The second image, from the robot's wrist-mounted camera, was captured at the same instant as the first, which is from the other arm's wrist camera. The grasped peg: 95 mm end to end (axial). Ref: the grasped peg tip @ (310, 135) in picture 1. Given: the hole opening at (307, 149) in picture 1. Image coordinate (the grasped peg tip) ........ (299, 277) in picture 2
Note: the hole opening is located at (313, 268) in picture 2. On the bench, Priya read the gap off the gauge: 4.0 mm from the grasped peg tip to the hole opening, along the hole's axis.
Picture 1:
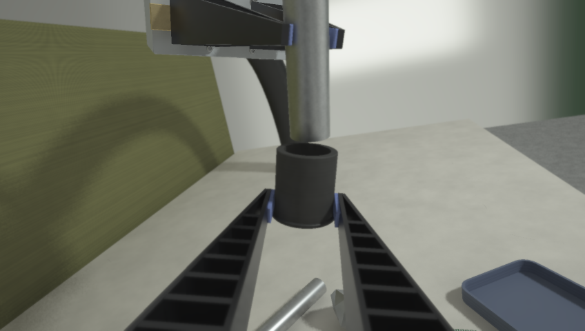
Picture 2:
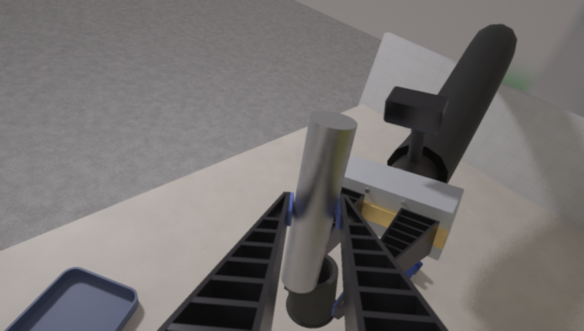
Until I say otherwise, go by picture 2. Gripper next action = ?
Tilt the grasped peg's rear end 7.8 deg left and 2.8 deg closer to the camera, pivoting on its leading end. Shift the grasped peg 7.9 mm right and 11.3 mm farther from the camera. Then guide it straight in.
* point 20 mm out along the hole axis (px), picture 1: (309, 108)
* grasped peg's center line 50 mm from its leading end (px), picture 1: (306, 32)
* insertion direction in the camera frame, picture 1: [-0.05, 0.96, 0.29]
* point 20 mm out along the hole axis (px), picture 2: (314, 243)
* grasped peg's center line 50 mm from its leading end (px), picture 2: (314, 205)
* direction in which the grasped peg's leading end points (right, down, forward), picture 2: [-0.14, 0.87, 0.48]
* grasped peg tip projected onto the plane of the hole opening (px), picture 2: (299, 282)
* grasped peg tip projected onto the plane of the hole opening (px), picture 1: (309, 143)
